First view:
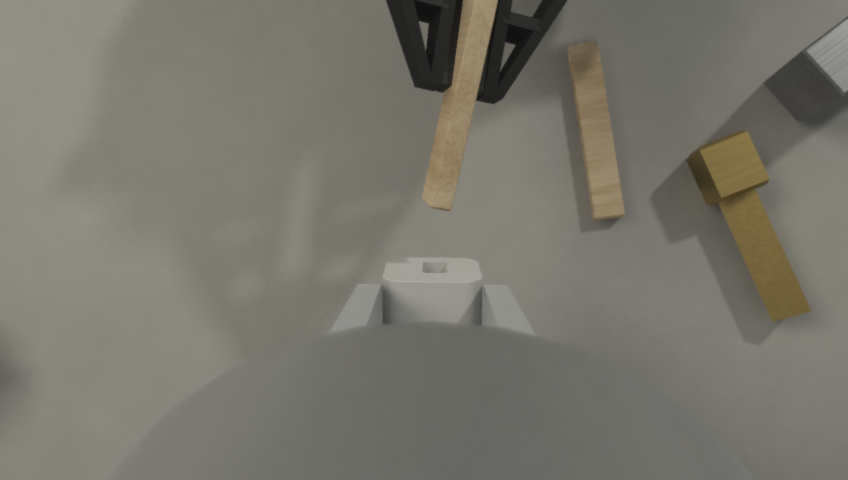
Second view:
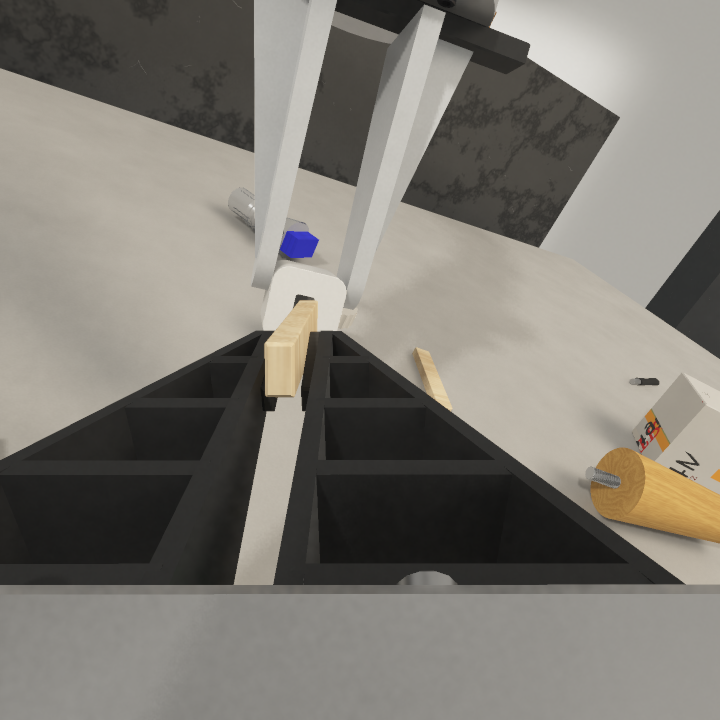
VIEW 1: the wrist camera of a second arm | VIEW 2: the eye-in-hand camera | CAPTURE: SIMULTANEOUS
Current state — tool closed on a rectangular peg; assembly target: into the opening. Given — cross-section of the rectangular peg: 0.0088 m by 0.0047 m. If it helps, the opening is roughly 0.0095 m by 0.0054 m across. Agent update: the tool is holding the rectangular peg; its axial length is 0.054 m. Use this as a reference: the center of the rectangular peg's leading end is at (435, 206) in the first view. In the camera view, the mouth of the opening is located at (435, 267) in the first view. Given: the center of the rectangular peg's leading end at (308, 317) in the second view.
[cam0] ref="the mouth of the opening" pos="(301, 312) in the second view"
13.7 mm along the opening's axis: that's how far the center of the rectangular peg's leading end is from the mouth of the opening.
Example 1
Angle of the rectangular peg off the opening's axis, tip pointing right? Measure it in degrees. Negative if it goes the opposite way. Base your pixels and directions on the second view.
11

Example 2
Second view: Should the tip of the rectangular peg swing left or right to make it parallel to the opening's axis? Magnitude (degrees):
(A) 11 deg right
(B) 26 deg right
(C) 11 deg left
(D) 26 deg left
C

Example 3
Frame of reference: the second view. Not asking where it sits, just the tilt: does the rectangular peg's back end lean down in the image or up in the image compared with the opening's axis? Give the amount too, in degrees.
up, 3 deg

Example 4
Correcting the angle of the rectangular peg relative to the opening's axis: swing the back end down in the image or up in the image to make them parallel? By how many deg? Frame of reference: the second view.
down, 3 deg

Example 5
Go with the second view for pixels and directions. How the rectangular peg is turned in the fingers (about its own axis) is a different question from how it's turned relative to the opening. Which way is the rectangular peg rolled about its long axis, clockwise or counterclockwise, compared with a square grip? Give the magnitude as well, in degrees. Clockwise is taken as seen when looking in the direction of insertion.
clockwise, 1 deg

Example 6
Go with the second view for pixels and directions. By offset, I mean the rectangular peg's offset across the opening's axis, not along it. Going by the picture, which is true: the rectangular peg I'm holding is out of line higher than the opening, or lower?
higher

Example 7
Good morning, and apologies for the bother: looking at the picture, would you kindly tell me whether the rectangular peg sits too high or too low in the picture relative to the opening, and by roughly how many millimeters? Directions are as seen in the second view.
Too high, by 1.4 mm

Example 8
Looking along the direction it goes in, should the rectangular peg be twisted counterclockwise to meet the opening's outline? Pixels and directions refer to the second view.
No.
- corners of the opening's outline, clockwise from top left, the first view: (423, 261), (447, 262), (448, 272), (422, 272)
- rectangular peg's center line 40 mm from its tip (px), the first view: (478, 11)
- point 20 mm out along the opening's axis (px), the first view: (435, 175)
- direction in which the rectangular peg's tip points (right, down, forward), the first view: [-0.20, 0.96, 0.21]
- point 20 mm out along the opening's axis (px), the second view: (310, 328)
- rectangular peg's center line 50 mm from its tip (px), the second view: (282, 364)
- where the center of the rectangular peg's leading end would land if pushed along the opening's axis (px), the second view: (302, 307)
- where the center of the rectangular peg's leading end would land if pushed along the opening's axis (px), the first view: (435, 268)
